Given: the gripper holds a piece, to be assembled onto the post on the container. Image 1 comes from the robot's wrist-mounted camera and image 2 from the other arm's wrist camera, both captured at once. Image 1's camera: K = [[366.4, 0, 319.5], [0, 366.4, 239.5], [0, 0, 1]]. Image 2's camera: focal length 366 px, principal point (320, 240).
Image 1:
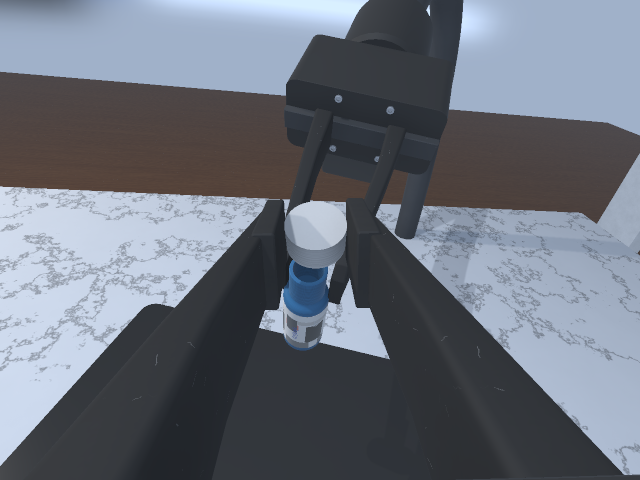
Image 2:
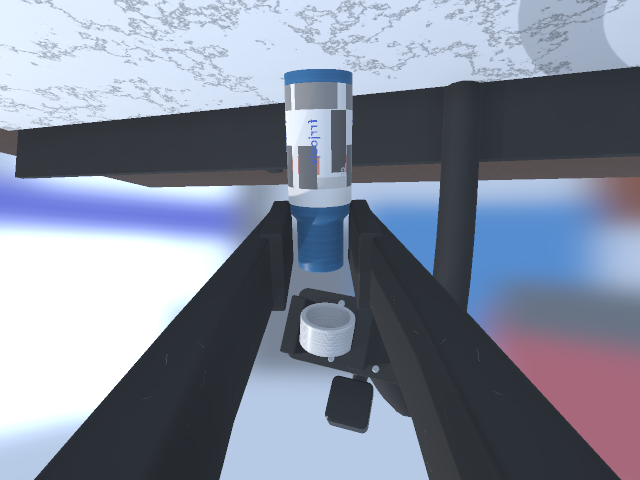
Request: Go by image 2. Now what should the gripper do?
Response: Swing the piece's tail end 4 deg right and 2 deg toward the camera, pivoting on its leading end. Move the piece 2.8 mm left and 3.8 mm toward the camera. Then guide it straight on.
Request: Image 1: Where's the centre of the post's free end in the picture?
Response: (308, 268)
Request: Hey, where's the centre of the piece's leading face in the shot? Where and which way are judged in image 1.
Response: (316, 244)
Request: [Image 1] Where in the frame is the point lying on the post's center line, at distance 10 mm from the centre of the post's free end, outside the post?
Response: (309, 256)
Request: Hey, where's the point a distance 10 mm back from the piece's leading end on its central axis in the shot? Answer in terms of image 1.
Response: (315, 228)
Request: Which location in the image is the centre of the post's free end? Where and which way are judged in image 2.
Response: (320, 264)
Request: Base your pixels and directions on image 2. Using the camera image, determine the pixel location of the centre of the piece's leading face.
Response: (328, 315)
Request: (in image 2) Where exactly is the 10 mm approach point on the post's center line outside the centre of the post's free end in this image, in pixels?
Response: (321, 287)
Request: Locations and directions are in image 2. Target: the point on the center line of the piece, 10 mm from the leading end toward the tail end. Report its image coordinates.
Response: (326, 335)
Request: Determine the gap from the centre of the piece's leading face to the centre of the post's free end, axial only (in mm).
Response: 25.2
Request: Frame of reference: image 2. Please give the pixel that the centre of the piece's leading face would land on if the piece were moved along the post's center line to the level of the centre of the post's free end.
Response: (327, 261)
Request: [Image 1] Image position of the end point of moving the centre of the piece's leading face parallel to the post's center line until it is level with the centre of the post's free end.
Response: (312, 276)
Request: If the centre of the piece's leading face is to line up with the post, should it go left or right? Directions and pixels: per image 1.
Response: left
